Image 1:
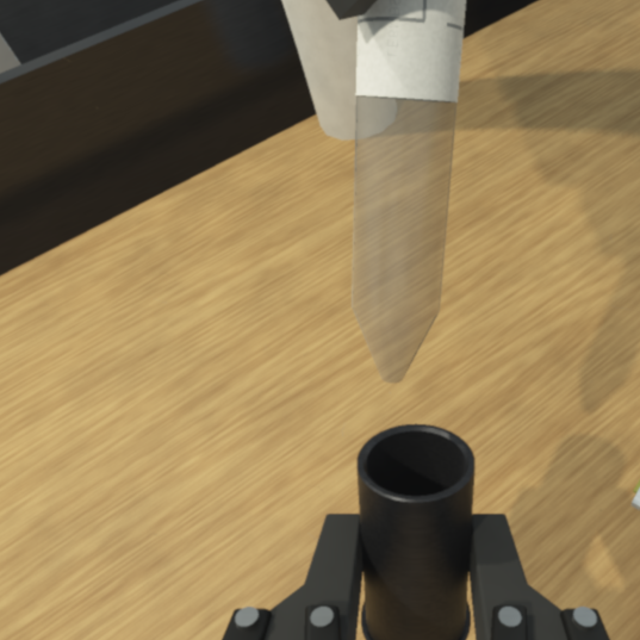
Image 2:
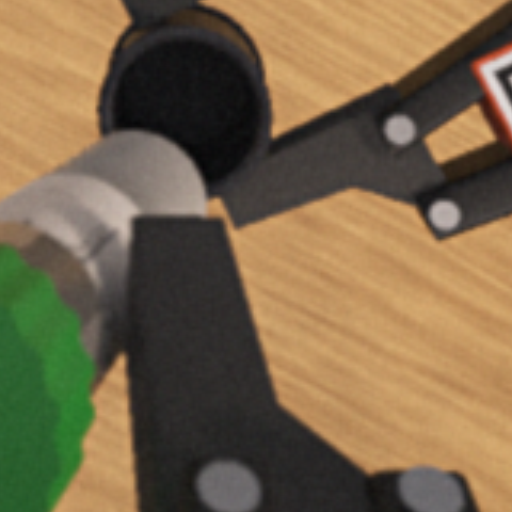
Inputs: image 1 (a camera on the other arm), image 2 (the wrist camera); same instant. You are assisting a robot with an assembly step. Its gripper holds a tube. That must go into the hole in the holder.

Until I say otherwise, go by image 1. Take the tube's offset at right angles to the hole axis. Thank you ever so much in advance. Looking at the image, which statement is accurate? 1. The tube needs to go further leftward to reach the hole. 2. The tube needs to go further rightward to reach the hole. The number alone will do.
2

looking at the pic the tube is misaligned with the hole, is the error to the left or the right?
to the left

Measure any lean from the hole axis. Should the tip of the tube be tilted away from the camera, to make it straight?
Yes

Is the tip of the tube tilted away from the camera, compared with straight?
No

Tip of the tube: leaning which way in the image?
Left

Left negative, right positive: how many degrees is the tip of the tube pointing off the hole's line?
-3.8°

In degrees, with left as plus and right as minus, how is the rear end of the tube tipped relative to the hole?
-3.8°

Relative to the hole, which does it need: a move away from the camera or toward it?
toward
